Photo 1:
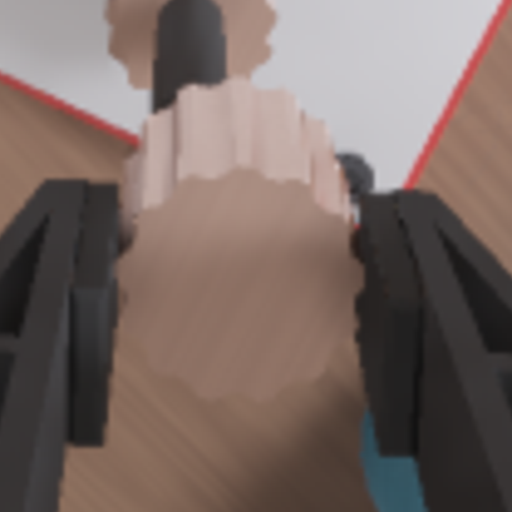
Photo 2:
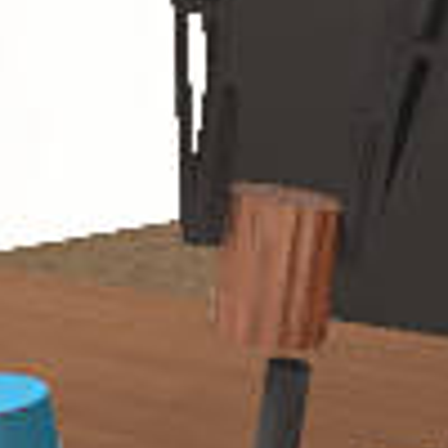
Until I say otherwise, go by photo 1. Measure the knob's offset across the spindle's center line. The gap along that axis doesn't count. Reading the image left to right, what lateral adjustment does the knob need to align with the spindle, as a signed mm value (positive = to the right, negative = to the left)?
-3.1 mm
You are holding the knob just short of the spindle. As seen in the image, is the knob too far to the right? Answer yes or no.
Yes
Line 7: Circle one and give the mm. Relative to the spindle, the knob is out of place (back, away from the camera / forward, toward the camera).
Back, away from the camera, 2.7 mm
